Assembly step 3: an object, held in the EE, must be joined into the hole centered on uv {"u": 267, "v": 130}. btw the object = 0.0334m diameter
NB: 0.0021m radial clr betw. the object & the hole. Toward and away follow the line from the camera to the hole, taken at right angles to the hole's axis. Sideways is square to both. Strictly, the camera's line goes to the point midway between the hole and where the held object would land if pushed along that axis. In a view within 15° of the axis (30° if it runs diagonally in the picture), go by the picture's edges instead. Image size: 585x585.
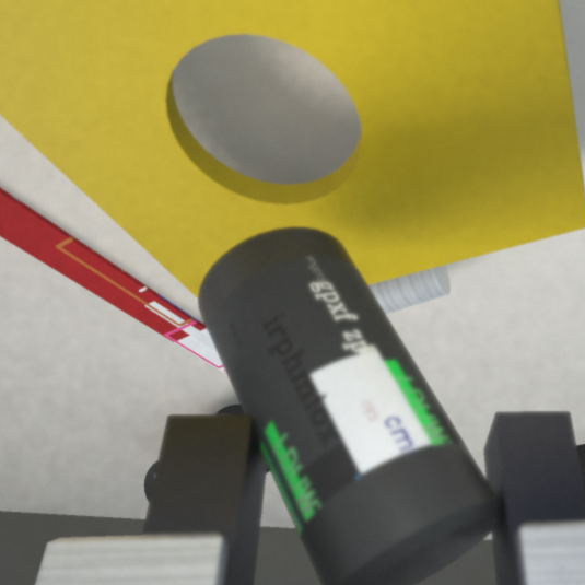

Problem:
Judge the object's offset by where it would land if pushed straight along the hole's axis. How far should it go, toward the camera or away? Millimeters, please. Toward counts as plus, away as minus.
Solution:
+21.2 mm
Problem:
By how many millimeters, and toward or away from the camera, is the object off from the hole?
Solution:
21.2 mm away from the camera.
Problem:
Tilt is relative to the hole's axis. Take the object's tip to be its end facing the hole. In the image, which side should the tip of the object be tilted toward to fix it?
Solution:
Right
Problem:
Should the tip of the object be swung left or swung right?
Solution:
It should be swung right.
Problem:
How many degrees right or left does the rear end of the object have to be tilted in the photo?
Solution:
26° left.
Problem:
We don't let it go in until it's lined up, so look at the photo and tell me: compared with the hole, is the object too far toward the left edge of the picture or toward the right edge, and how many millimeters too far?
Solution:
Toward the right edge, 5.5 mm
